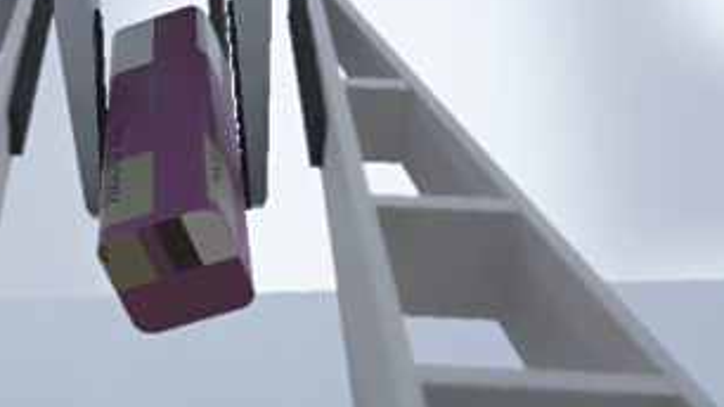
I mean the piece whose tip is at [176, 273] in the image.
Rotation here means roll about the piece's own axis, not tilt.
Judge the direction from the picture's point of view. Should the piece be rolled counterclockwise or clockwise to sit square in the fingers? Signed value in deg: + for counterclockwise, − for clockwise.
-16
